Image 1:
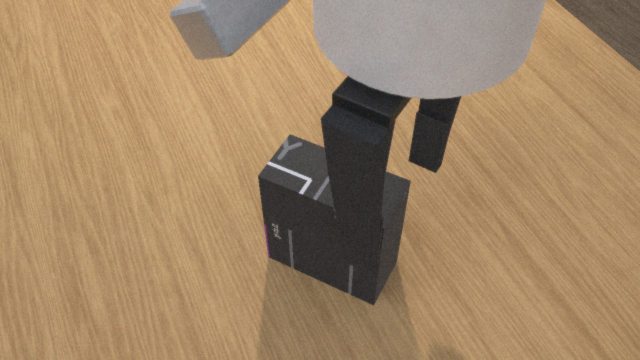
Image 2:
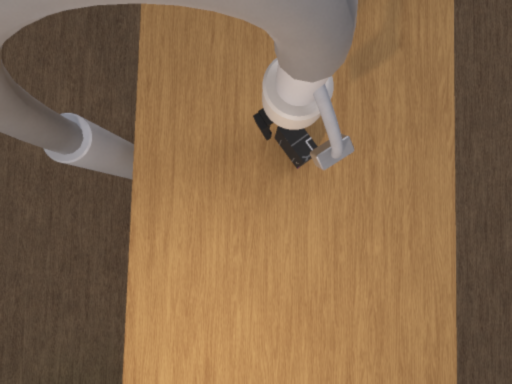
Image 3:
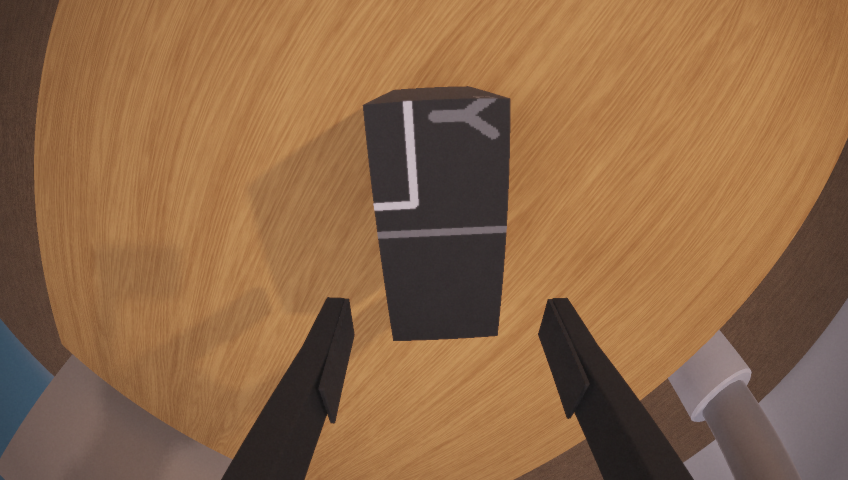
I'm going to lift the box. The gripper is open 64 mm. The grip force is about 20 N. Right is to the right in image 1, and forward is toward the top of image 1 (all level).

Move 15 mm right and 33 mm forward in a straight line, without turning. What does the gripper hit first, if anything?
The box
